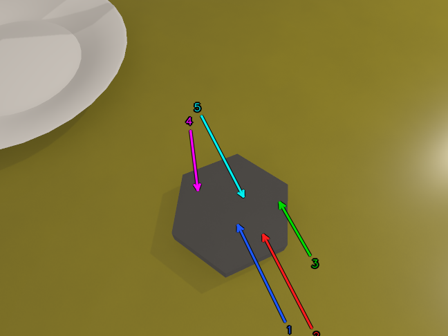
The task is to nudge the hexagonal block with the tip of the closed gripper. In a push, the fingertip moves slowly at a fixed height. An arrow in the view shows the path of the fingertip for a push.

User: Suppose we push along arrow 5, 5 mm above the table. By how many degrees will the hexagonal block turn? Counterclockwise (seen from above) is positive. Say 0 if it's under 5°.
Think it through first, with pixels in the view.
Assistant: The push goes from (201, 116) to (243, 196).
In the view, it goes mostly down.
The center of mass is at (231, 211).
The push's line passes right of the center of mass.
Pushing down, right of the center of mass, turns it clockwise.
Answer: -12
